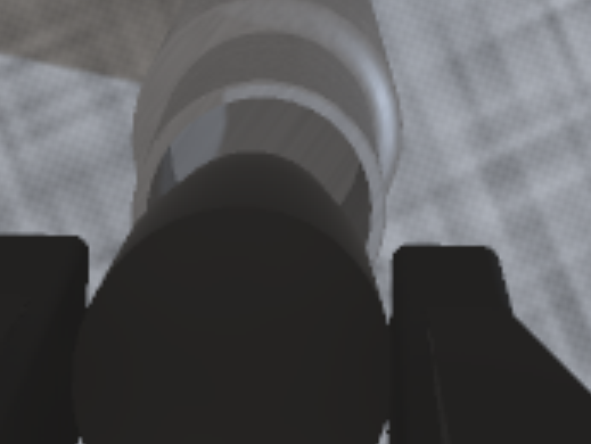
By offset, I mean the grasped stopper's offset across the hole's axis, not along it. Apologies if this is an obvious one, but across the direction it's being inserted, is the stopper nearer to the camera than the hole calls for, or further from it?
nearer
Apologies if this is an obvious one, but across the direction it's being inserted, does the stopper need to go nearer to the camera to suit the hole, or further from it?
further
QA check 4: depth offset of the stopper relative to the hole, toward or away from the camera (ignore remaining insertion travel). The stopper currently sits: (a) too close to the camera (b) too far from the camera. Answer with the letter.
a
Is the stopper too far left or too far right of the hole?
left
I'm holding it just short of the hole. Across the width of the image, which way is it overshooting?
To the left.
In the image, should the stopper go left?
No
